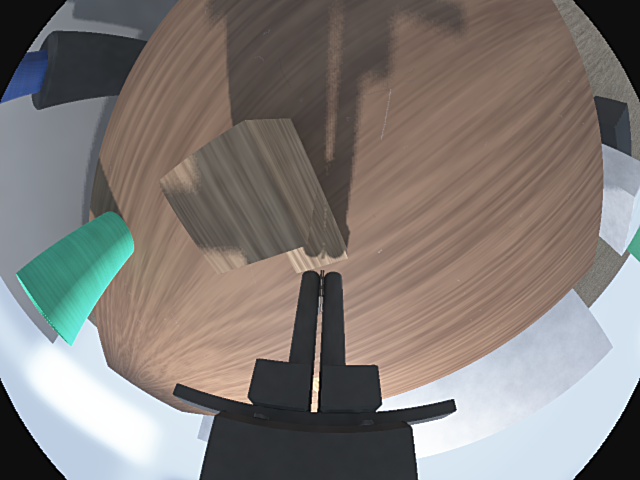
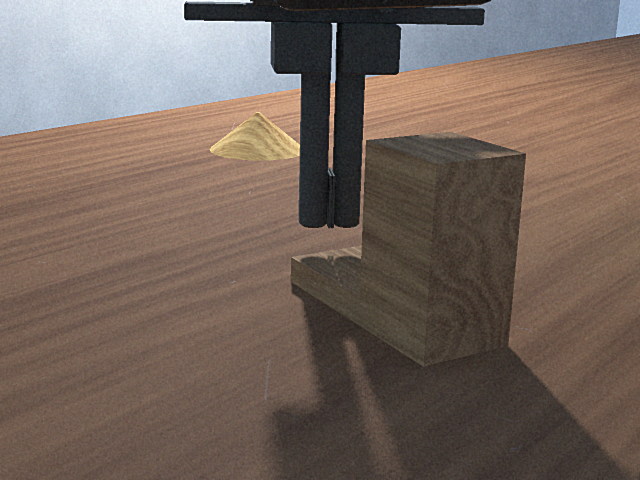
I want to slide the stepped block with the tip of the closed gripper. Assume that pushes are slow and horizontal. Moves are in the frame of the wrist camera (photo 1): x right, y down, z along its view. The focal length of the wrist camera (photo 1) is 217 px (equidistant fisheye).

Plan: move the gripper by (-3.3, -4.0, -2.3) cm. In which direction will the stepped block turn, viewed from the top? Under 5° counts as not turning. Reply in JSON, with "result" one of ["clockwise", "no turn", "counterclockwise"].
{"result": "clockwise"}

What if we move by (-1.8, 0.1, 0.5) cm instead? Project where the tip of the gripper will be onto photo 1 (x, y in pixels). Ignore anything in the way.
(292, 279)

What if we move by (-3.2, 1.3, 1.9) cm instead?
(276, 291)
